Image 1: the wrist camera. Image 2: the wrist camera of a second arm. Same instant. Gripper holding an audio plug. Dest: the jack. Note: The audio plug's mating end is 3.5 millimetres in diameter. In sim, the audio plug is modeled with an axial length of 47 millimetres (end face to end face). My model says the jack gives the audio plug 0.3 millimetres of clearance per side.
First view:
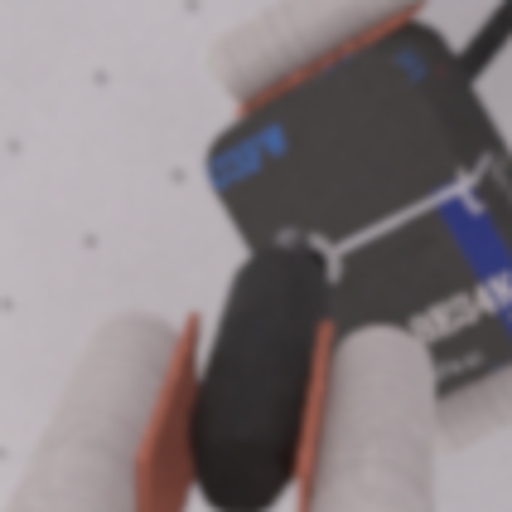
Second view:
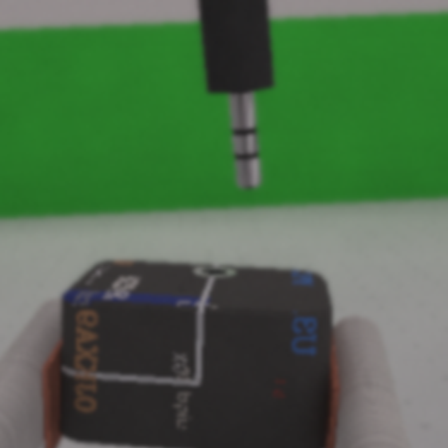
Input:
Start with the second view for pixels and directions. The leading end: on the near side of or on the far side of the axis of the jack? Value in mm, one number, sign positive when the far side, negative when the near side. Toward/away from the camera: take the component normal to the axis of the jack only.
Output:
-6
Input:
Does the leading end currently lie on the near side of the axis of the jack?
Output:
yes
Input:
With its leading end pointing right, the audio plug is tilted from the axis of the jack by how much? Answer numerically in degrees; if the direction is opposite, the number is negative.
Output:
7
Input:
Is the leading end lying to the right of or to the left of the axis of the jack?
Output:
right
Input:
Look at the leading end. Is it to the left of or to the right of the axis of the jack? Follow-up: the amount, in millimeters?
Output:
5 mm right
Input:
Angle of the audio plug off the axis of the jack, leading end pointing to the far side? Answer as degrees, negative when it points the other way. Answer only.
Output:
8
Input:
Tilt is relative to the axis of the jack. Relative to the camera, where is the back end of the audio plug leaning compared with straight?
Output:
Toward the camera
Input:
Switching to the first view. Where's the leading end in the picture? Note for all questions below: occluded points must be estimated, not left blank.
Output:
(294,243)
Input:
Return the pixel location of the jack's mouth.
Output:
(310,264)
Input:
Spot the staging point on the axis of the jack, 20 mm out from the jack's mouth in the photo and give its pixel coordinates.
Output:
(256,332)
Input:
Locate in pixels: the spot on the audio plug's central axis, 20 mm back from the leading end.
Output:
(275,324)
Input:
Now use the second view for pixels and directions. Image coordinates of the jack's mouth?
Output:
(214,271)
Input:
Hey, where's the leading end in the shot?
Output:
(249,186)
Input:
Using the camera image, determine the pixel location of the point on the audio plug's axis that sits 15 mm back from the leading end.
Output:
(240,81)
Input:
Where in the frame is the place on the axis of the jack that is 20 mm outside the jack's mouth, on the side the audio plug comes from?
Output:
(219,139)
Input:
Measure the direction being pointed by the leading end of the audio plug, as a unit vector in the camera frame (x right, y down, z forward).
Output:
[0.10, 0.96, 0.24]
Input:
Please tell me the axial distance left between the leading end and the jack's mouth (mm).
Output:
14
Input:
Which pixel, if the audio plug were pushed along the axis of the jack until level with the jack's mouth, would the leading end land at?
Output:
(245,281)
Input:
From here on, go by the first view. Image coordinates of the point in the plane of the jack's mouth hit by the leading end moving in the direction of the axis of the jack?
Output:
(329,202)
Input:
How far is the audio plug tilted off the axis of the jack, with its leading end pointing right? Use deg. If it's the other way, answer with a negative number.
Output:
-11
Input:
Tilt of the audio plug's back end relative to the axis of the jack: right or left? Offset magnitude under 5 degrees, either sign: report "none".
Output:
right
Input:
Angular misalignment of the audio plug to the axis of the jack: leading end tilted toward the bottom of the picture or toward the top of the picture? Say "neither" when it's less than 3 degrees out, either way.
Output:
neither
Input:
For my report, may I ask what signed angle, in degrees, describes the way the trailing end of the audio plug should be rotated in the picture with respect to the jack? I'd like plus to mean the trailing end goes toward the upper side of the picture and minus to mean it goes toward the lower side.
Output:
+2°
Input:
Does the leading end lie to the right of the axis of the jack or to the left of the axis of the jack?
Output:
right
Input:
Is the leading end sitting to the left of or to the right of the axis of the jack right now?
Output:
right
